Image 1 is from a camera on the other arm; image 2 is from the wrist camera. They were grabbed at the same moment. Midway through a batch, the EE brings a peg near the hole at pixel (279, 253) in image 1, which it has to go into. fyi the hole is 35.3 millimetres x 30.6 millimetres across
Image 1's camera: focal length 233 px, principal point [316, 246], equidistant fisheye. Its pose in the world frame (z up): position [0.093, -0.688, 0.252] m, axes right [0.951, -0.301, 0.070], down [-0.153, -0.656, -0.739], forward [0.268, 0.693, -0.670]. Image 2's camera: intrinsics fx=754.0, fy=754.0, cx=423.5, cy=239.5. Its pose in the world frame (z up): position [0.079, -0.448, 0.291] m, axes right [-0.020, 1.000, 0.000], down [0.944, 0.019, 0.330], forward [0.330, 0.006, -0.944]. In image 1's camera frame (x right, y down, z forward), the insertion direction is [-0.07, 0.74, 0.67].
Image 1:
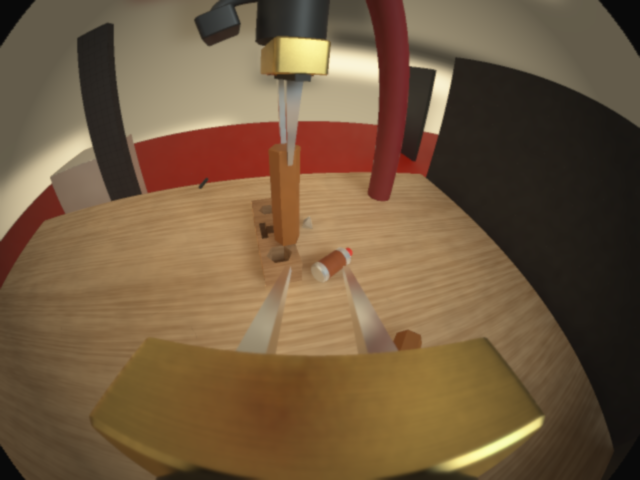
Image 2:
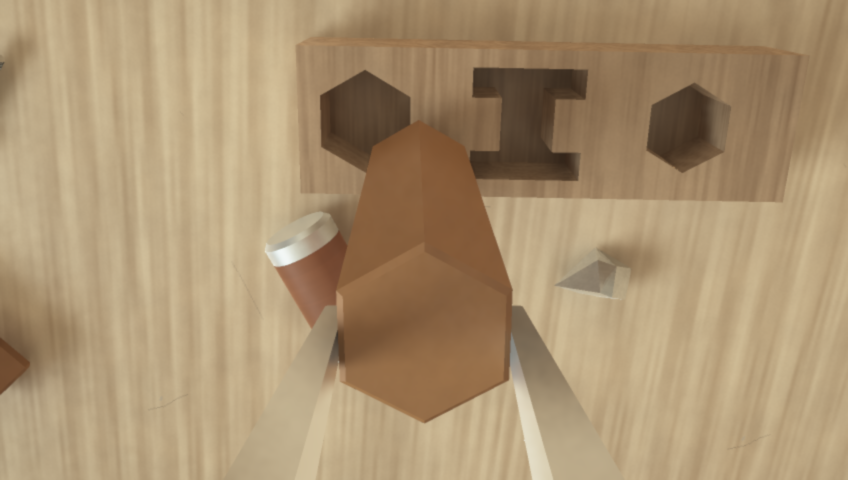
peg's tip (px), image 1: [287, 238]
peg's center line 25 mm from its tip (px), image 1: [286, 223]
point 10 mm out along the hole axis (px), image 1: [279, 248]
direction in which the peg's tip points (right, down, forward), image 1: [-0.05, 0.75, 0.66]
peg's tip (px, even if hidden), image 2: [418, 171]
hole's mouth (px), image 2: [365, 122]
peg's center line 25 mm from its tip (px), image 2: [419, 190]
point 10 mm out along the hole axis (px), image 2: [363, 128]
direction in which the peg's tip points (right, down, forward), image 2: [-0.01, -0.31, 0.95]
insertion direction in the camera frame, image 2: [0.00, -0.33, 0.94]
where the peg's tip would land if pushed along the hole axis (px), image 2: [419, 165]
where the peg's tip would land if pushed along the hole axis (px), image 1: [287, 243]

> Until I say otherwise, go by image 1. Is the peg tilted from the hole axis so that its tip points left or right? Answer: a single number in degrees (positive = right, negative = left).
+1.1

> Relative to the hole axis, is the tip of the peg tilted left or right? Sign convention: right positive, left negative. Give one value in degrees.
+1.1

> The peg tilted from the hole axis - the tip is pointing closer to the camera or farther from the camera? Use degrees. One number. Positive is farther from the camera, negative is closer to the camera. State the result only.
-0.6

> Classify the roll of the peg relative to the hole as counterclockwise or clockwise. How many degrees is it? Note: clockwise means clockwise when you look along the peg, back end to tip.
1.1° counterclockwise

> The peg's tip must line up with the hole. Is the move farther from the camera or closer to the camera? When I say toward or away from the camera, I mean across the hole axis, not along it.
closer

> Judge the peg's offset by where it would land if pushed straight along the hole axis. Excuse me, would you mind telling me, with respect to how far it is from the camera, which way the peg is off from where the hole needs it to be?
Too far from the camera

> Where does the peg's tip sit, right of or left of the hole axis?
right

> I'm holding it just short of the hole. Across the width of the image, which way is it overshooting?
To the right.
